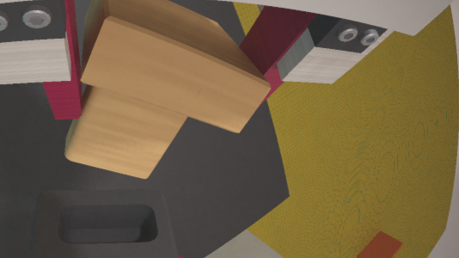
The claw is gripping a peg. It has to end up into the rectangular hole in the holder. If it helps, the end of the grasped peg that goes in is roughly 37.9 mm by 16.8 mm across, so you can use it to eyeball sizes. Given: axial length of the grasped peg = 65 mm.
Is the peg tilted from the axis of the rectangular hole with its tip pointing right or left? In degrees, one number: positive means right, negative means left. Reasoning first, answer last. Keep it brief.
Tip at (107, 156)
50 mm back along its center line: (159, 56)
If it were straight, that would be at (111, 44)
The difference has a component of 48.6 px right
At about 2.88 px/mm, that's 48.6 / 2.88 = 16.9 mm
Its rear end leans asin(16.9 / 50) = 20° that way, so its tip points left
=> -20

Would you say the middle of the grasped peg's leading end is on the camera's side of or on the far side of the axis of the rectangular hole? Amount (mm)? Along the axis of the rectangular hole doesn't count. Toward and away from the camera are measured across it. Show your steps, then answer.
Tip at (107, 156), rectangular hole at (107, 223)
Gap along the axis ≈ 22.0 mm
Pushed straight in, it lands at (106, 191)
Its miss has a component of 31.2 px away from the camera
Scale that way ≈ 1.65 px/mm
Offset = 31.2 / 1.65 = 18.9 mm
=> 18.9 mm to the far side

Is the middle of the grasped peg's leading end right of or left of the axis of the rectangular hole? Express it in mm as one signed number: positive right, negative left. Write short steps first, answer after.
Tip at (107, 156), rectangular hole at (107, 223)
Gap along the axis ≈ 22.0 mm
Pushed straight in, it lands at (106, 191)
Its miss has a component of 2.5 px left
Scale that way ≈ 2.21 px/mm
Offset = 2.5 / 2.21 = 1.1 mm
=> -1.1

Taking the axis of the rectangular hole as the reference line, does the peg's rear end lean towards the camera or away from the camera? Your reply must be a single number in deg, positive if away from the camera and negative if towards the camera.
-2

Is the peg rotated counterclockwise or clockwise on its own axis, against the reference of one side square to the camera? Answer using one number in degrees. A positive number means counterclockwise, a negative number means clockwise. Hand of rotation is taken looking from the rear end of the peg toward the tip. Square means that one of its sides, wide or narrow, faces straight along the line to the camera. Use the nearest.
20

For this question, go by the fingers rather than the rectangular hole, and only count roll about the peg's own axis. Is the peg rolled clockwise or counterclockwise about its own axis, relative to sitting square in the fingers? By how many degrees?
1 degree clockwise

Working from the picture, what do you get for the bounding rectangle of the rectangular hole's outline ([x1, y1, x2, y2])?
[57, 203, 159, 243]

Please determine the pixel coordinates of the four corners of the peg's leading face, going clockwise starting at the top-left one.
(66, 132), (145, 153), (149, 180), (64, 159)

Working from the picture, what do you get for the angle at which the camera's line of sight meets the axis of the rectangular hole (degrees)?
38

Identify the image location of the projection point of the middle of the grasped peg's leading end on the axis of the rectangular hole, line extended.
(109, 187)
